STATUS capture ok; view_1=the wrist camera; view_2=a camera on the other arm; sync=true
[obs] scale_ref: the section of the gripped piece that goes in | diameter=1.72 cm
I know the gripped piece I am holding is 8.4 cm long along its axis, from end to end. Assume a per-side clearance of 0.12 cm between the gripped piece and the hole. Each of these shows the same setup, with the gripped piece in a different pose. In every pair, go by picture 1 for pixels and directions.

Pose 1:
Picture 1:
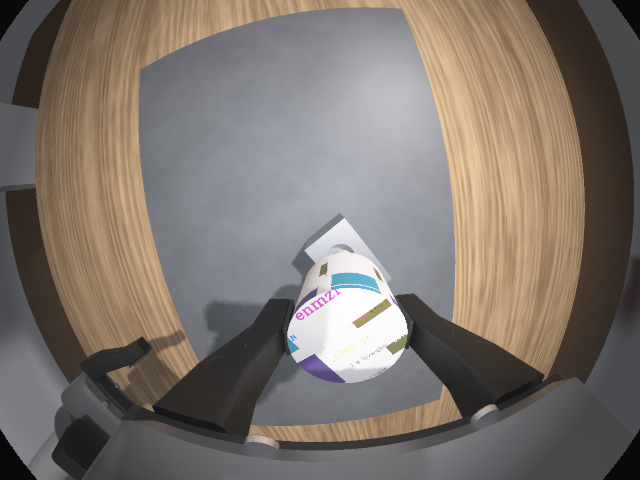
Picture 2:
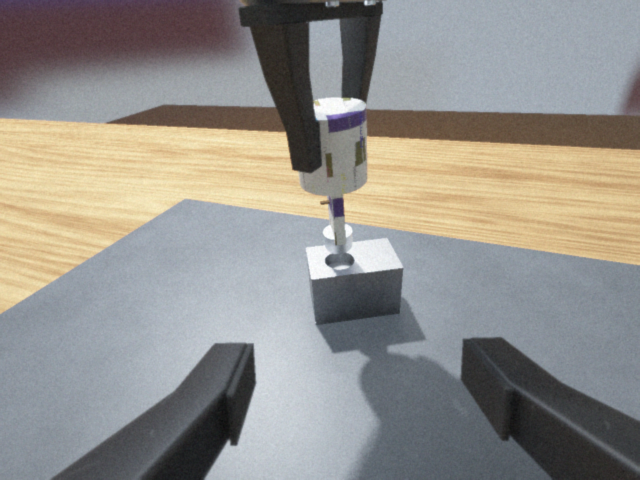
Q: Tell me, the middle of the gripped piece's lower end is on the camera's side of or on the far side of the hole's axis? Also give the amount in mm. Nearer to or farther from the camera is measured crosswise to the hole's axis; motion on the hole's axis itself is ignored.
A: 0 mm
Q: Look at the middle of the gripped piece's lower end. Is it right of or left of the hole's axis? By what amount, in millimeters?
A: 0 mm

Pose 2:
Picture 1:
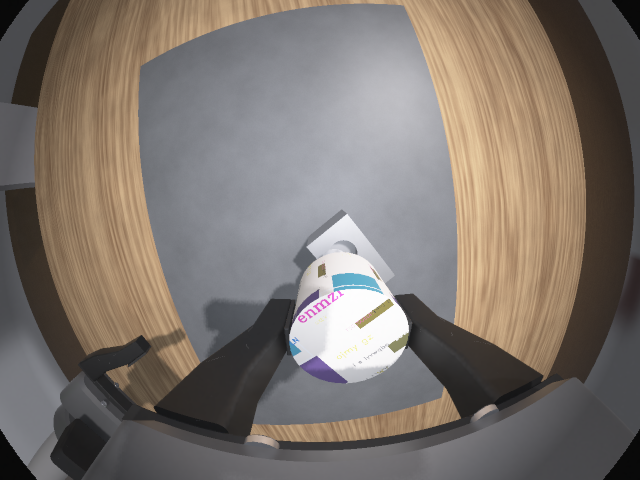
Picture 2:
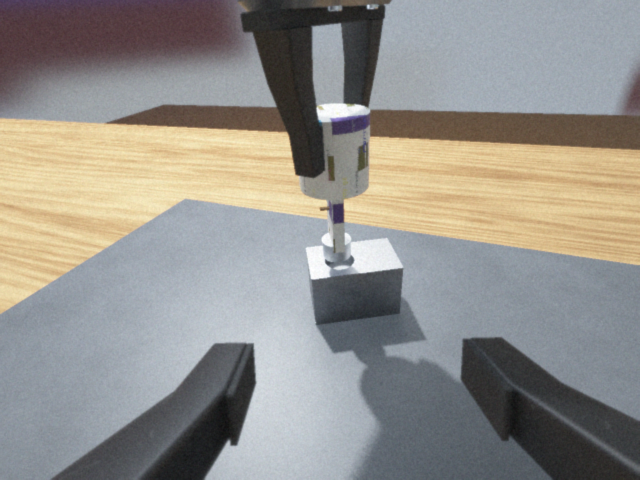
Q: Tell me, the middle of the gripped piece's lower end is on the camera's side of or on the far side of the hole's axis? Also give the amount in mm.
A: 0 mm
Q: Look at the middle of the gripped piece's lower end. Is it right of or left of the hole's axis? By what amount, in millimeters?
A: Left, 7 mm

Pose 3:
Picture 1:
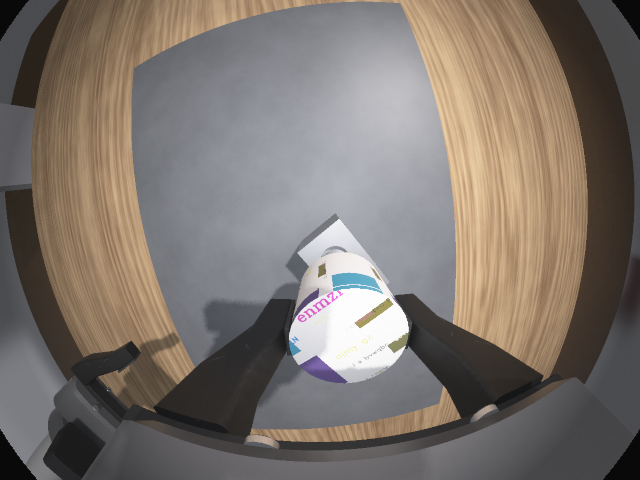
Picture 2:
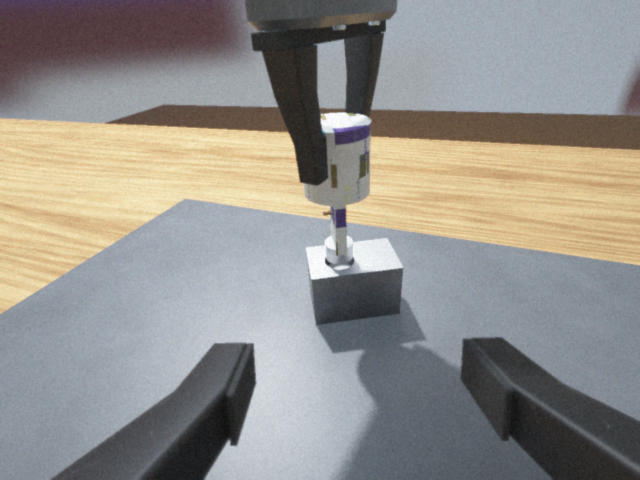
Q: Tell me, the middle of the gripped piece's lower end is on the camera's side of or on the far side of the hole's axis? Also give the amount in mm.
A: 0 mm
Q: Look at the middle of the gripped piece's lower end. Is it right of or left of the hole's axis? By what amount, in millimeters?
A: 0 mm

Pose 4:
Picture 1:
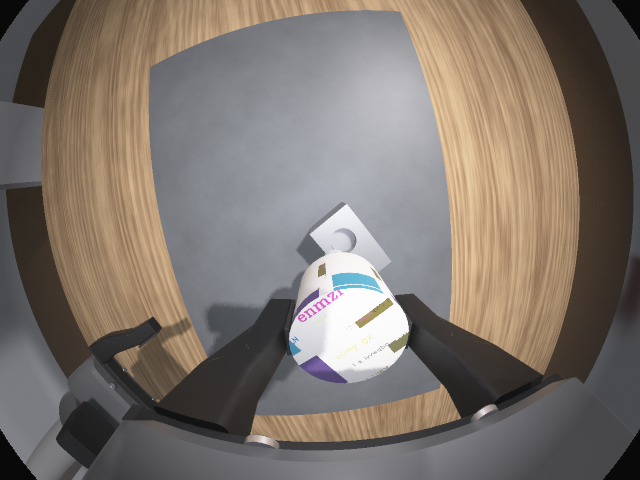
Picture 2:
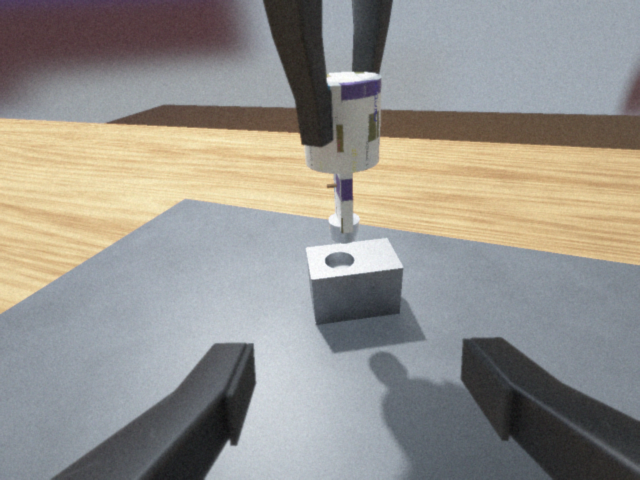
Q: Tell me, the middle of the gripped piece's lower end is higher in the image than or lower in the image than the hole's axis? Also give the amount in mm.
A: Lower, 8 mm
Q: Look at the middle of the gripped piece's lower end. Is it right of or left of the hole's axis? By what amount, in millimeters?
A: Left, 8 mm

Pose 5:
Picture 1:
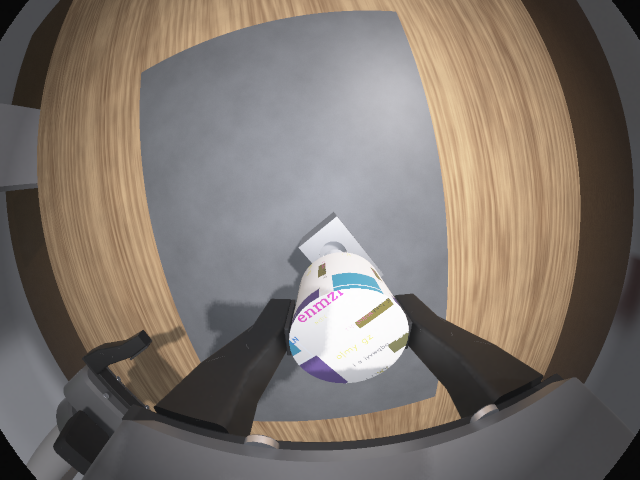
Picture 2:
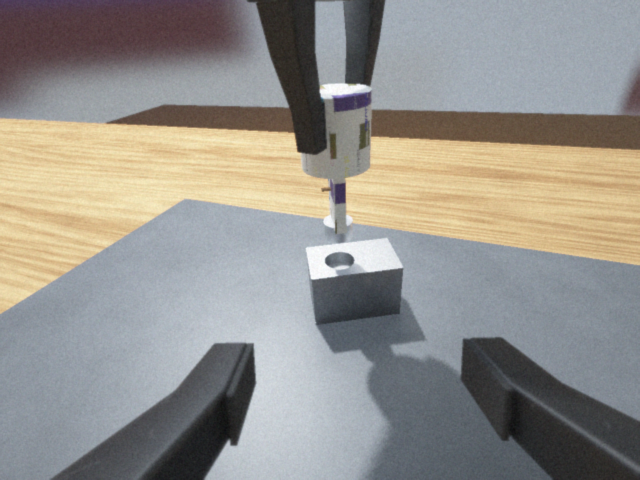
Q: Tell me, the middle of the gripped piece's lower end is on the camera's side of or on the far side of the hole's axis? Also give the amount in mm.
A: 0 mm
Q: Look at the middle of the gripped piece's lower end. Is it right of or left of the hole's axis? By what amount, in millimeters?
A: 0 mm

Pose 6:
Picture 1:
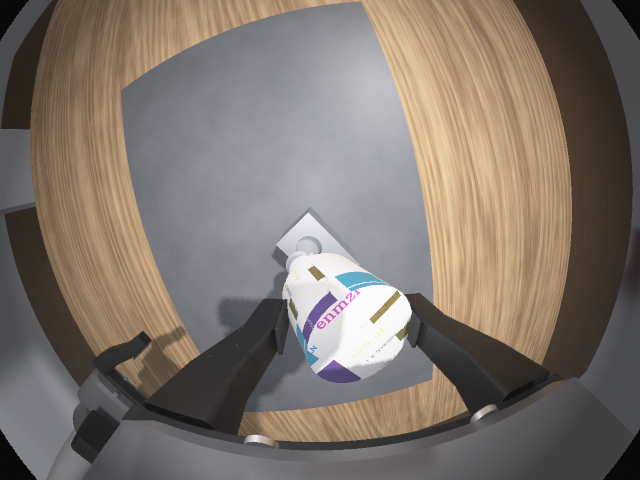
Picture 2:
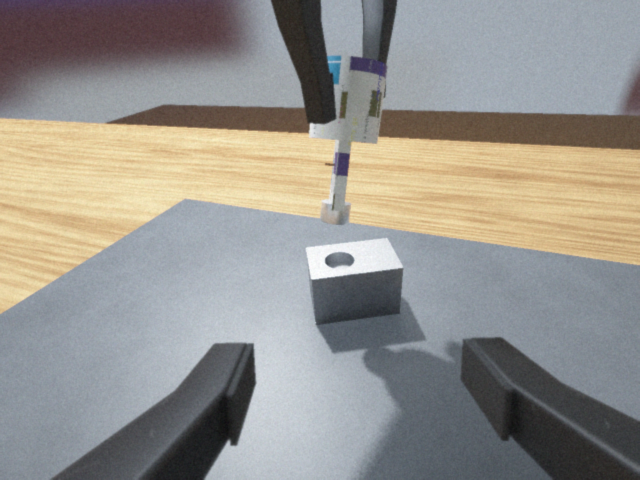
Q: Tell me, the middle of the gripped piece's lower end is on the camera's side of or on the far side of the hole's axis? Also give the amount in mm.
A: Far side, 2 mm
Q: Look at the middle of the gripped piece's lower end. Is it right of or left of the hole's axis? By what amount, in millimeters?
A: Left, 5 mm
